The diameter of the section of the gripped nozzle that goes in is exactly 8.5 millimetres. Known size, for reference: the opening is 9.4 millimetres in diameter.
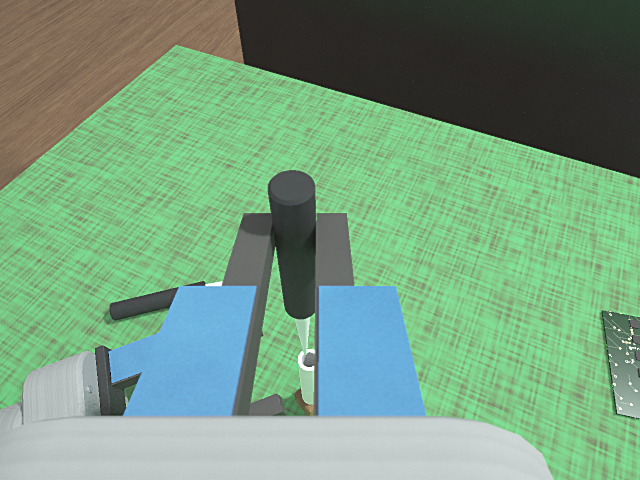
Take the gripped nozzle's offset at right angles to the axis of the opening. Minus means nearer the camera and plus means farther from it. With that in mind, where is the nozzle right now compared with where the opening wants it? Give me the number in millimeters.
-8 mm

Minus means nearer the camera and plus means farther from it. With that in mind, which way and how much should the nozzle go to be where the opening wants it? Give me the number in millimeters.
+8 mm

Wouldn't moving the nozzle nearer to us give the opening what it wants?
No

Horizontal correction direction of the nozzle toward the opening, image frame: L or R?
R

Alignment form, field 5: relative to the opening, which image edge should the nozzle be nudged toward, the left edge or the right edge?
Right edge

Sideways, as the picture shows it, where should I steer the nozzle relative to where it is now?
Further right
